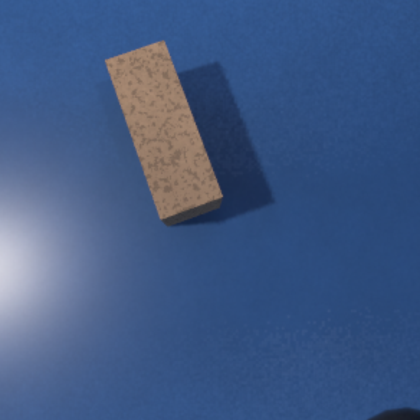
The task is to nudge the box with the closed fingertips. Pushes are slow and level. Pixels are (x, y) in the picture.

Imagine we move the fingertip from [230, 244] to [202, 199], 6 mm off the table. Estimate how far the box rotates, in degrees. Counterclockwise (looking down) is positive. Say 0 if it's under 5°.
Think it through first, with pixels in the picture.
In the picture, it goes mostly up.
The center of mass is at [165, 138]. Projected to the push's height, it's at [168, 145].
The push's line passes through the center of mass.
Pushing up, through the center of mass, slides it with almost no turn.
Answer: 0
